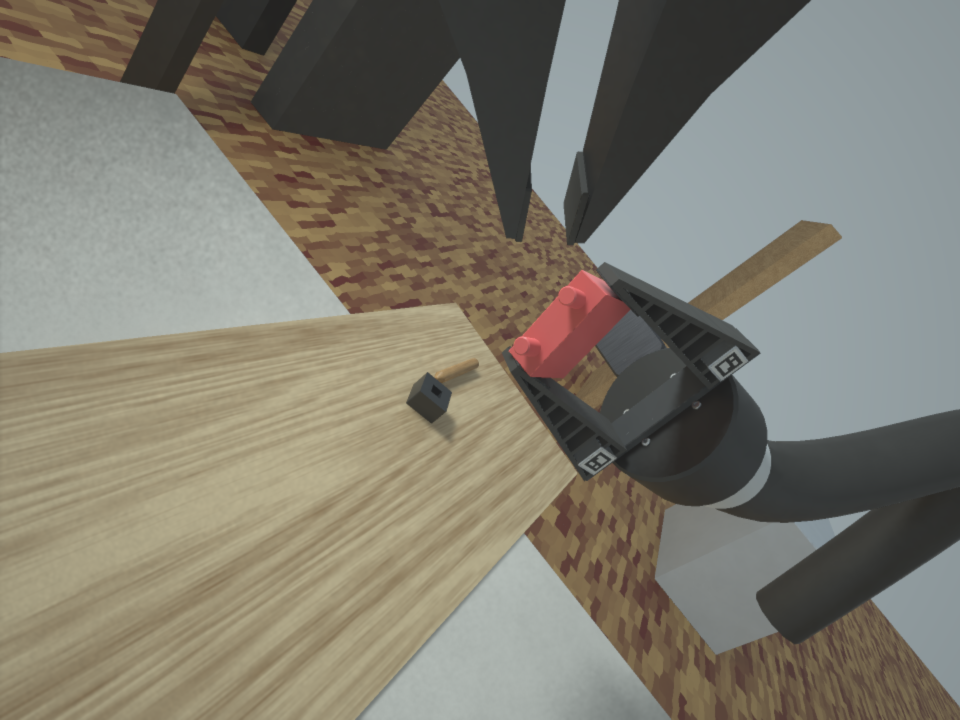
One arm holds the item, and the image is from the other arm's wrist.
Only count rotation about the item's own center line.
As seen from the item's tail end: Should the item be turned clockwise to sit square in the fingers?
No
